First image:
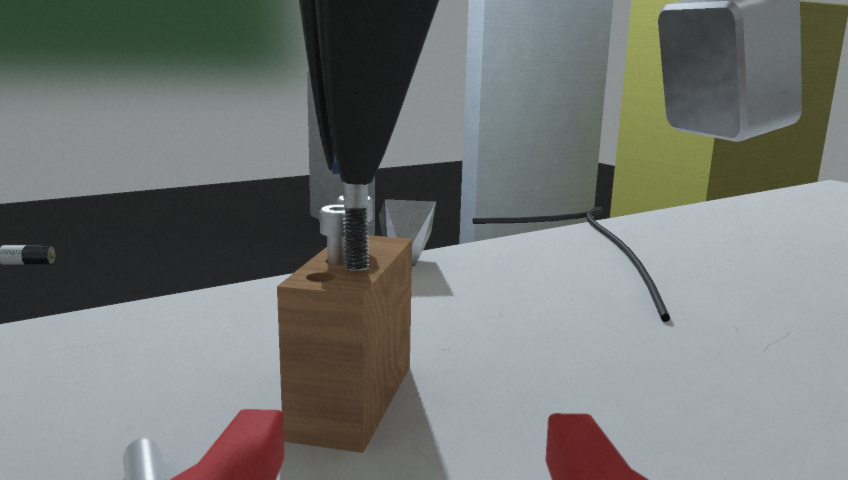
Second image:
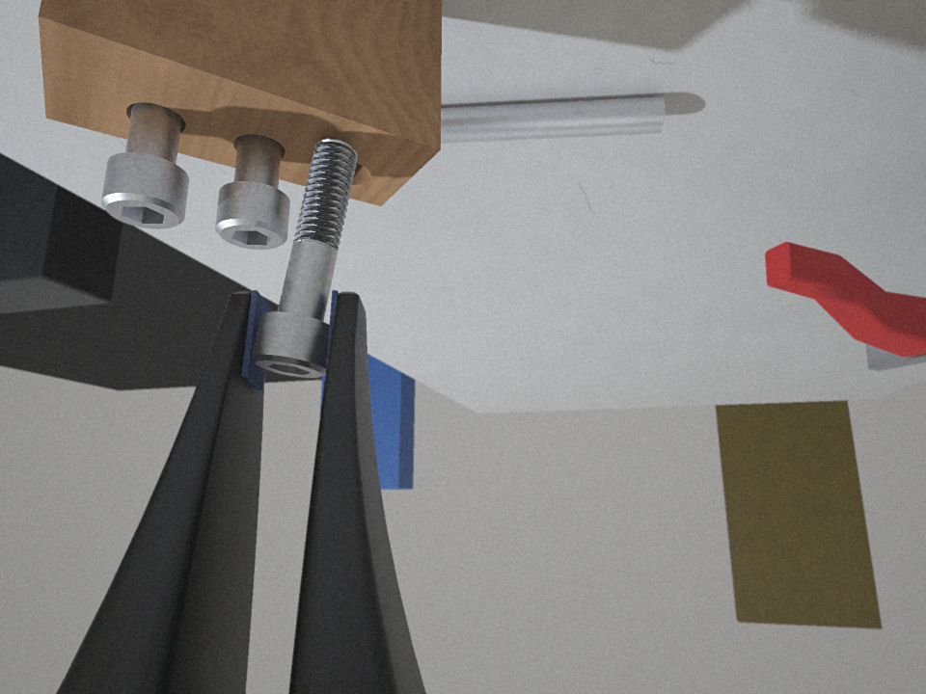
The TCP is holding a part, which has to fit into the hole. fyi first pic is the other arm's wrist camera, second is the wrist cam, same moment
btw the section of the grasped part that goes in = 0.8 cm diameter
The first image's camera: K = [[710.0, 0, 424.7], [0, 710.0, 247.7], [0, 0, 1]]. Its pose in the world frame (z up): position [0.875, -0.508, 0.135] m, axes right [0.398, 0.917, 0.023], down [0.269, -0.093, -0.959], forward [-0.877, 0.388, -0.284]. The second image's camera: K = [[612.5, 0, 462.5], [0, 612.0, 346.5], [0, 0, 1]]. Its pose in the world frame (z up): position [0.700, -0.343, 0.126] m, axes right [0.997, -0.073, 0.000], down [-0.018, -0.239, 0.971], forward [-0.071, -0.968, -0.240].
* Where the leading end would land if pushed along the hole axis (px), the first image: (356, 274)
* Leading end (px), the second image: (336, 150)
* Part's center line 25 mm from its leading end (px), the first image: (355, 190)
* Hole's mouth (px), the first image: (320, 277)
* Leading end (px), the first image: (356, 268)
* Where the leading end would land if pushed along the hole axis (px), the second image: (337, 141)
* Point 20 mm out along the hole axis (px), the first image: (319, 215)
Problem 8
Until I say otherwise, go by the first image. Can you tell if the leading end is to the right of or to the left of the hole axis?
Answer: Right
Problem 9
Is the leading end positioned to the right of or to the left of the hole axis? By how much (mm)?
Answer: Right, 11.3 mm
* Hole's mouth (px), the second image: (347, 173)
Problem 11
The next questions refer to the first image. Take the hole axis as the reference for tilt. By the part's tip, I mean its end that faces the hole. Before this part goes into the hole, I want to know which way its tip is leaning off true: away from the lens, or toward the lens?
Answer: Toward the lens
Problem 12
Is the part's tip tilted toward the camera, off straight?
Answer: Yes.
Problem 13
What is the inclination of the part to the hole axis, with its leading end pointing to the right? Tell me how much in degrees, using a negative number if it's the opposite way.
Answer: 0
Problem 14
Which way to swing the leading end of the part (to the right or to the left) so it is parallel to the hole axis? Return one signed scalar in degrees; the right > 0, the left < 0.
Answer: 0
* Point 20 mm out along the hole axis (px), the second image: (343, 266)
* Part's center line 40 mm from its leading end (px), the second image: (291, 360)
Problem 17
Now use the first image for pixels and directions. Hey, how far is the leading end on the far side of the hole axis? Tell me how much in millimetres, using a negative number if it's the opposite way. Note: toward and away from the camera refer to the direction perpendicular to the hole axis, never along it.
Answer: 2.3
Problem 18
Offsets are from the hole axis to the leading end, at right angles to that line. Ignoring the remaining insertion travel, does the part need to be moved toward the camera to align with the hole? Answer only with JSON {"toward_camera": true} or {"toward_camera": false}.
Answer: {"toward_camera": true}
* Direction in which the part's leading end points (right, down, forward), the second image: [0.14, -0.96, 0.26]
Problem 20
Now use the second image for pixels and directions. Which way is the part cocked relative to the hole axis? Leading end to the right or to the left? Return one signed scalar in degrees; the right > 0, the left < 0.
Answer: 8
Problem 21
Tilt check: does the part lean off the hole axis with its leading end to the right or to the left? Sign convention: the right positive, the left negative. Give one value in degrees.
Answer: 8
